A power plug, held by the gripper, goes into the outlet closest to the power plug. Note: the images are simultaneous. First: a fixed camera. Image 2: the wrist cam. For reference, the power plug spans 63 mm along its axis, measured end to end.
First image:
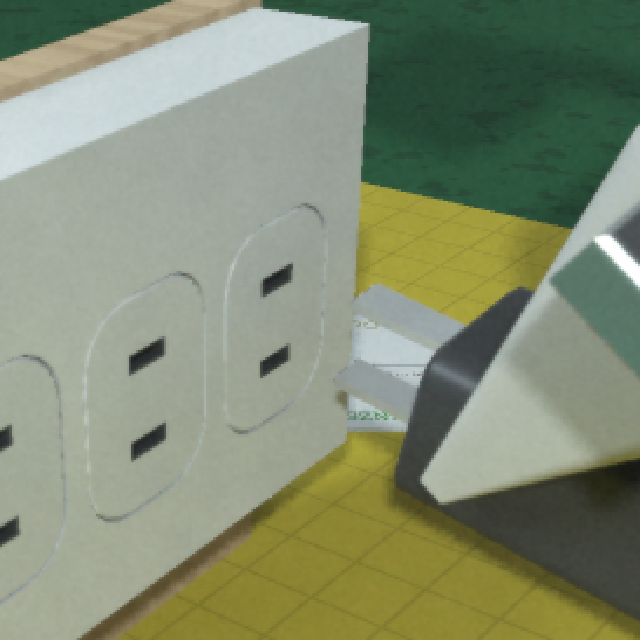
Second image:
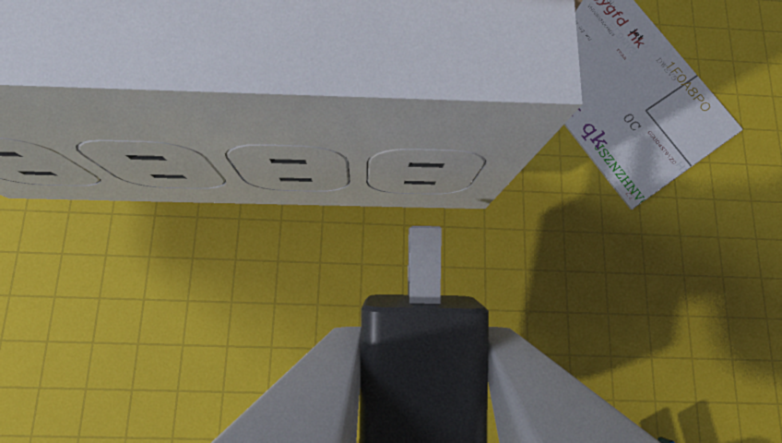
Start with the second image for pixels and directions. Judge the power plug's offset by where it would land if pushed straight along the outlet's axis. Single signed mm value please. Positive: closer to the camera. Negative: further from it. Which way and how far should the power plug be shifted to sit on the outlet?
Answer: -1.4
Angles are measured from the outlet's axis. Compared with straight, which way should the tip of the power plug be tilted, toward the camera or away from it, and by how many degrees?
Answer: Away from the camera, 12°
